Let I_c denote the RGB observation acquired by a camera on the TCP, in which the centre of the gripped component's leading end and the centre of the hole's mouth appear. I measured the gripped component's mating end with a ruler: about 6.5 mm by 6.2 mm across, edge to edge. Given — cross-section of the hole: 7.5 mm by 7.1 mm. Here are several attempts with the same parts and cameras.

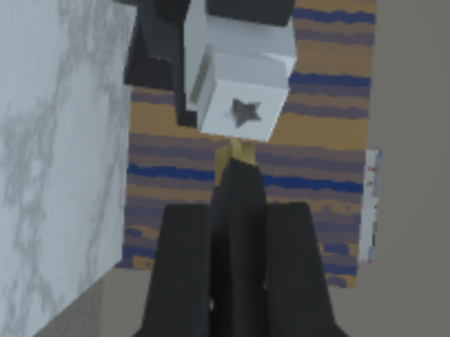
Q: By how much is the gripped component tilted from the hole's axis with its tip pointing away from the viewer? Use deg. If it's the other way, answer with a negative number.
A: 7
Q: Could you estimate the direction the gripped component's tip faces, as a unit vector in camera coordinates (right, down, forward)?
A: [-0.03, -0.63, 0.77]

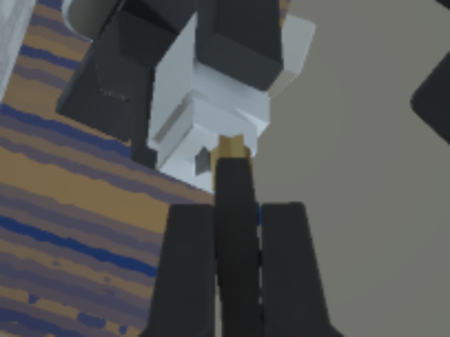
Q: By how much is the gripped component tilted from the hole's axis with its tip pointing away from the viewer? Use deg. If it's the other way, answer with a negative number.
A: -2
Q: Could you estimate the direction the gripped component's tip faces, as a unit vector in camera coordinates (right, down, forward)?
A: [-0.07, -0.69, 0.72]

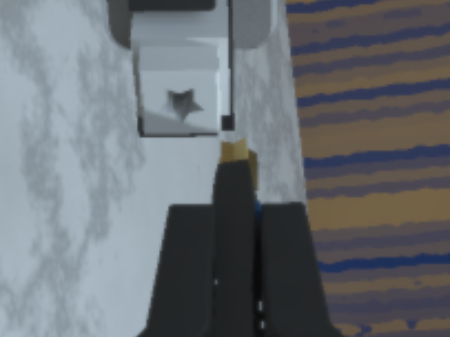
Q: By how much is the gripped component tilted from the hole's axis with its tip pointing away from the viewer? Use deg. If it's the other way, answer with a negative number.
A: 0
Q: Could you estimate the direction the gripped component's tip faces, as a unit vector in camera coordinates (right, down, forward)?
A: [-0.03, -0.63, 0.77]

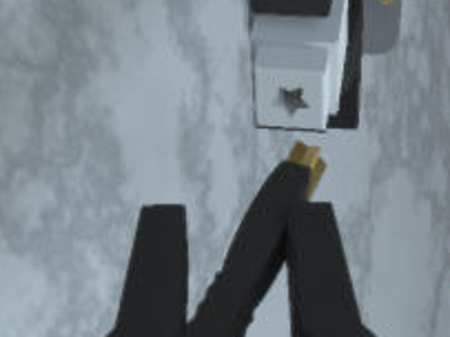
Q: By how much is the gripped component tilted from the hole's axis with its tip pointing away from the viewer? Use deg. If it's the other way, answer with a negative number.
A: -2
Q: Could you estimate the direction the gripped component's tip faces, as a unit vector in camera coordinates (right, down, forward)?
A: [0.36, -0.60, 0.72]

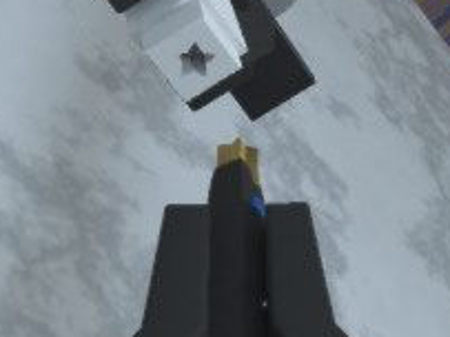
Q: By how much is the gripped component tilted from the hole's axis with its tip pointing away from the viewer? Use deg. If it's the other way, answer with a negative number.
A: -4
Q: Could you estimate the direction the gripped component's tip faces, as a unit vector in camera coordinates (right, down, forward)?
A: [-0.03, -0.63, 0.77]

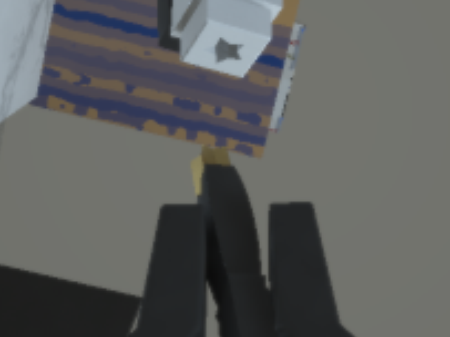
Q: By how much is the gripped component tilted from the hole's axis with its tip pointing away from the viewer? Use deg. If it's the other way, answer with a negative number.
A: 20
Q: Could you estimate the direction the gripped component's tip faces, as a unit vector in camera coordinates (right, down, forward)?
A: [-0.18, -0.57, 0.80]

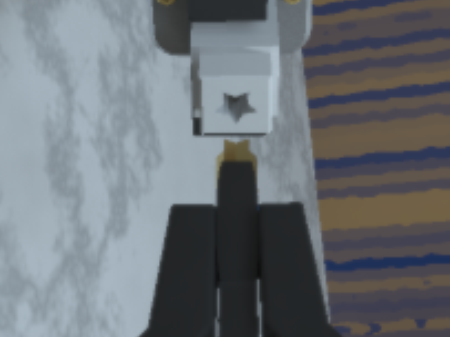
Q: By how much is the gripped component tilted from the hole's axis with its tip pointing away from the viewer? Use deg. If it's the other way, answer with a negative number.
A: 0
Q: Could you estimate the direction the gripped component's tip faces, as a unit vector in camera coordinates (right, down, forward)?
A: [-0.03, -0.63, 0.77]

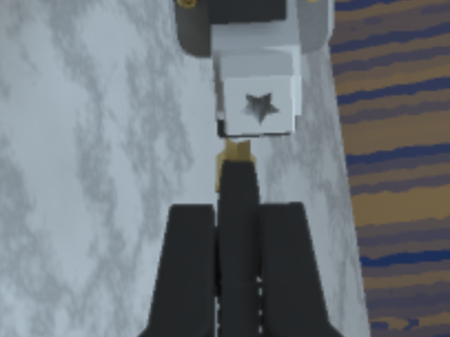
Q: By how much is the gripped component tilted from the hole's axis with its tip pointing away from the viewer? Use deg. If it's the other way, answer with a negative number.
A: 0
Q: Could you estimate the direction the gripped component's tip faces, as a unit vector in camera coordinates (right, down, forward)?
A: [-0.03, -0.63, 0.77]
